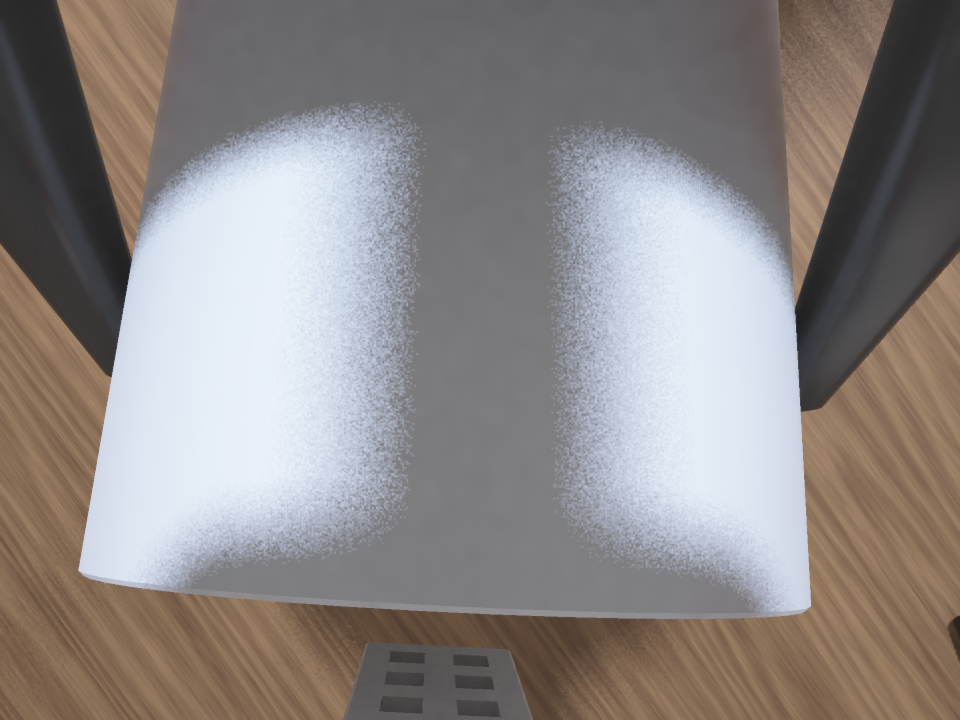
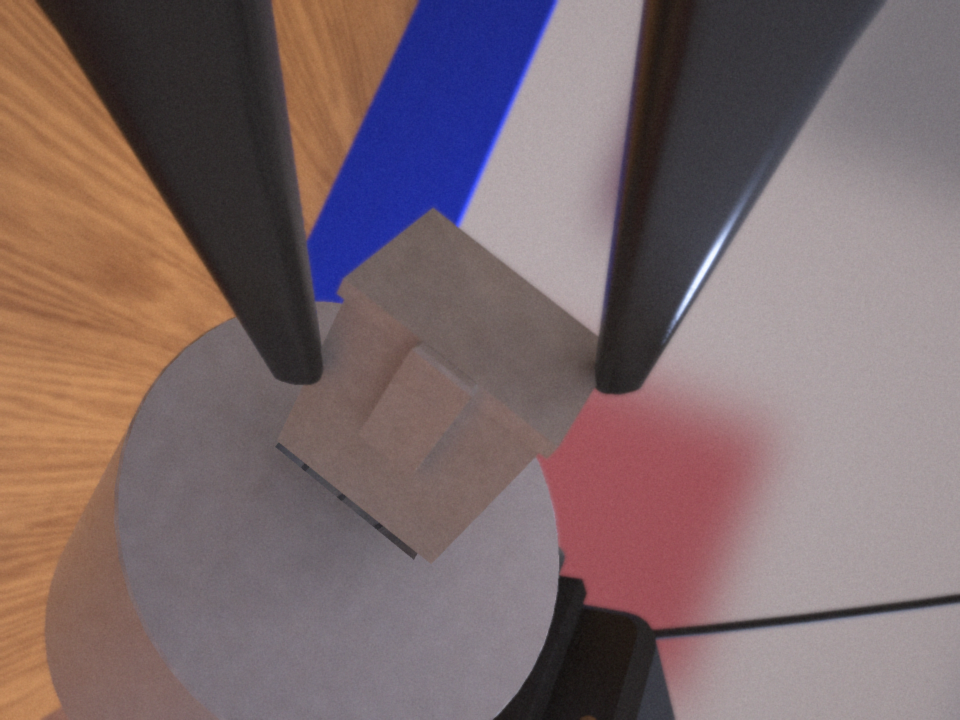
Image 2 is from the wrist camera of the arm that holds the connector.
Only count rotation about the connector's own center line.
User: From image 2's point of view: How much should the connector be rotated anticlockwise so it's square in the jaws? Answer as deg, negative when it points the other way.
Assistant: 27
